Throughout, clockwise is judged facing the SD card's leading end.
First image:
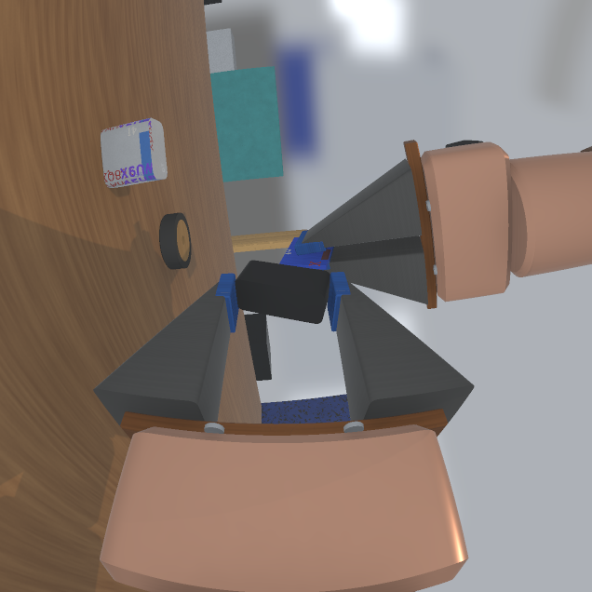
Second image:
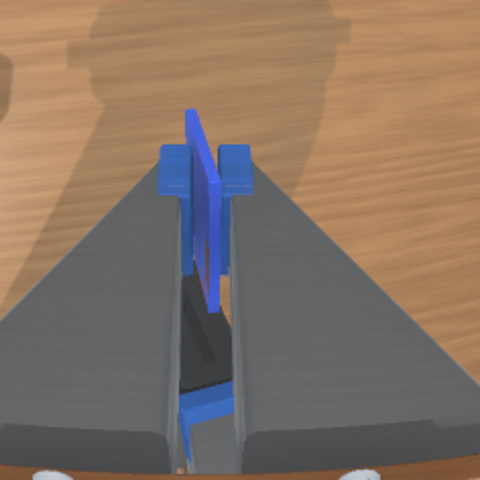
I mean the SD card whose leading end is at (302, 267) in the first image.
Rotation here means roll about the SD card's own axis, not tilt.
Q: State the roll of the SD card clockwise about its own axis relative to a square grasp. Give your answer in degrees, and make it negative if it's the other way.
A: 11
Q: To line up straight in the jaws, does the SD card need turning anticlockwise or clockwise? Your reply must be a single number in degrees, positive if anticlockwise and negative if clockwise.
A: 11
